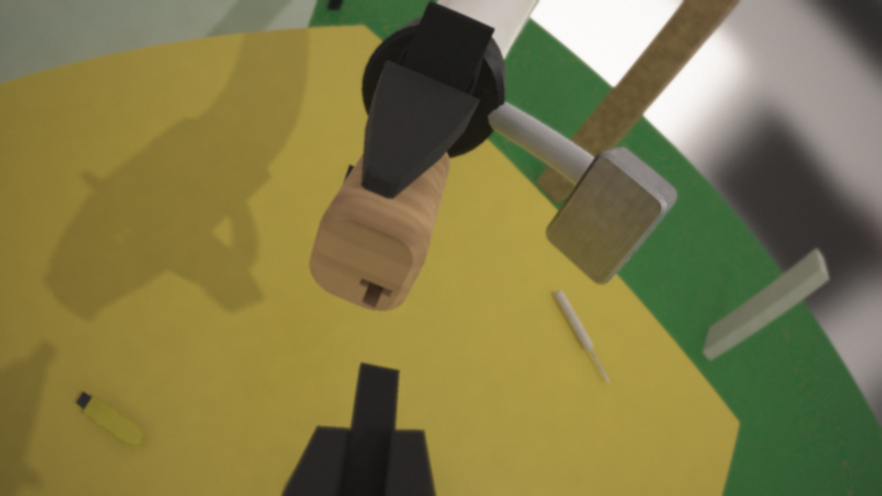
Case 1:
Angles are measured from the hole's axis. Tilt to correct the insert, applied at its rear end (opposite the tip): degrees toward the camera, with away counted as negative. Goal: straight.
-5°
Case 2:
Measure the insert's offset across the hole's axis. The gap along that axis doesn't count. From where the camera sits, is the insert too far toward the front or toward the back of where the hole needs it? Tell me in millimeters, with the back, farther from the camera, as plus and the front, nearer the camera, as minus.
-3 mm
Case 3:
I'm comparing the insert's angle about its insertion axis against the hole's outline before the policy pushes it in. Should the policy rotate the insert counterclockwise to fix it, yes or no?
No.
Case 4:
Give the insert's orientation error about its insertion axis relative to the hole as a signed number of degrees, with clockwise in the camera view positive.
-6°
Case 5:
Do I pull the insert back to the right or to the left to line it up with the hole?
left
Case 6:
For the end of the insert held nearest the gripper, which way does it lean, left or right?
right
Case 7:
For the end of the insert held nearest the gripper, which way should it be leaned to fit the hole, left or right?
left
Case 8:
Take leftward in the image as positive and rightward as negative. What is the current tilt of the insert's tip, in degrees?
7°
